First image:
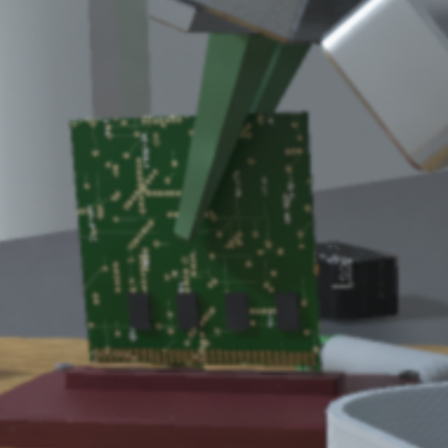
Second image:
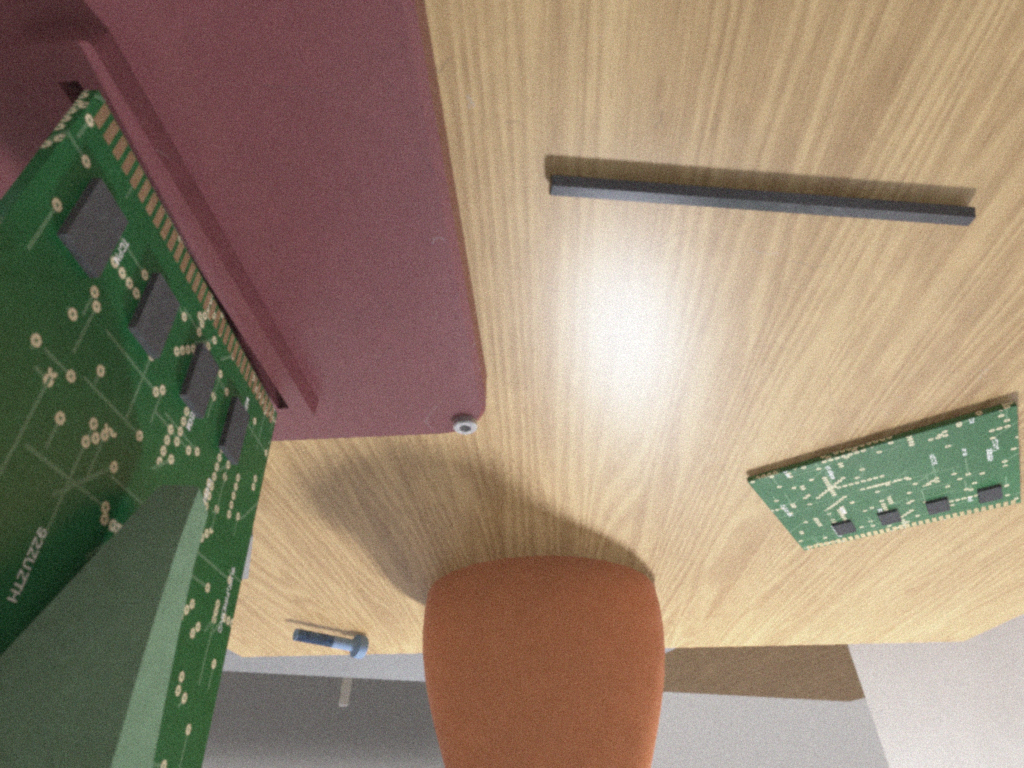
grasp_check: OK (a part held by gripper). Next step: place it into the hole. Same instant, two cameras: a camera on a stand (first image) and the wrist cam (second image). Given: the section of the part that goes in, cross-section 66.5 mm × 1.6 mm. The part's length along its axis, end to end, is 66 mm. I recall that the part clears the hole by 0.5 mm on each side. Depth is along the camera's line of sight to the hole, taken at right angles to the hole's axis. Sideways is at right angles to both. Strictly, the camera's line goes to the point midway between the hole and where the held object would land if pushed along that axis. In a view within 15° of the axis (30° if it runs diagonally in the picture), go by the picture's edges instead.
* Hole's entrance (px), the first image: [202, 372]
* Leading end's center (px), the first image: [203, 364]
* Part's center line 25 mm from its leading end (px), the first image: [196, 272]
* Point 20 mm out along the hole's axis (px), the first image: [200, 298]
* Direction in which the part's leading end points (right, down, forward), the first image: [0.08, 0.97, 0.22]
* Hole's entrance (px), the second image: [205, 290]
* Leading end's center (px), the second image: [208, 297]
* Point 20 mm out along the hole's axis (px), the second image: [161, 386]
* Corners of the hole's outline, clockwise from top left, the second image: [59, 85], [80, 84], [288, 407], [277, 407]
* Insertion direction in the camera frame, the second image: [-0.01, -0.79, 0.61]
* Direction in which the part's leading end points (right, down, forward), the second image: [-0.07, -0.80, 0.60]
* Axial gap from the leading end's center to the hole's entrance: 2.5 mm
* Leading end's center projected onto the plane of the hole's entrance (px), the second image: [213, 286]
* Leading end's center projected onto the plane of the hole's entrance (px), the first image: [203, 373]
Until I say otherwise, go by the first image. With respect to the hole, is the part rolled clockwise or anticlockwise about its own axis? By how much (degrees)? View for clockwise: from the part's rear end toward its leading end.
5 degrees clockwise
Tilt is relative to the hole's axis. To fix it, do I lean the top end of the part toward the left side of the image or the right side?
Right side
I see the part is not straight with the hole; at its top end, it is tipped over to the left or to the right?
It is tipped to the left.
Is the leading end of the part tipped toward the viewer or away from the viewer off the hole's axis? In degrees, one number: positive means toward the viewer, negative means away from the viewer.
-3
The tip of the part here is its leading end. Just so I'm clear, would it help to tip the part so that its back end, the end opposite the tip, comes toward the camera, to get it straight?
No
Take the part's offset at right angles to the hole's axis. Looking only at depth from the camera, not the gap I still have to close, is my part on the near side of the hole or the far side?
It's on the near side.
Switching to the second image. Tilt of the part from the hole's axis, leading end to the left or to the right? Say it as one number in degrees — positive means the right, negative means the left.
-3
